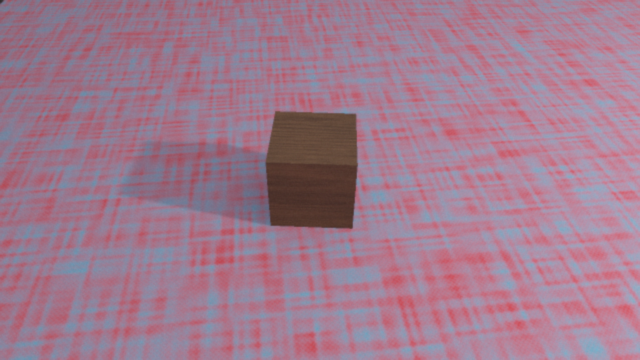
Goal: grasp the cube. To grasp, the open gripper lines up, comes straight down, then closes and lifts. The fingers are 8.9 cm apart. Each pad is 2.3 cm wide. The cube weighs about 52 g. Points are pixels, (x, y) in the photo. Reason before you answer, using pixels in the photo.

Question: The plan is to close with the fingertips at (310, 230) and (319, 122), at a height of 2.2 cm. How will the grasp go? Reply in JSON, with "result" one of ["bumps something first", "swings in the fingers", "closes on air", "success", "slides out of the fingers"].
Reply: Way in: clear.
The fingers overlap it by 2.2 cm from their tips.
Width at the pads: 4.3 cm
Once gripped, the pads press on it head-on.
Weight: about 52 g
Center of mass: (313, 169), 0.1 cm horizontally from the middle of where it's gripped
The pads can hold that.
Answer: {"result": "success"}
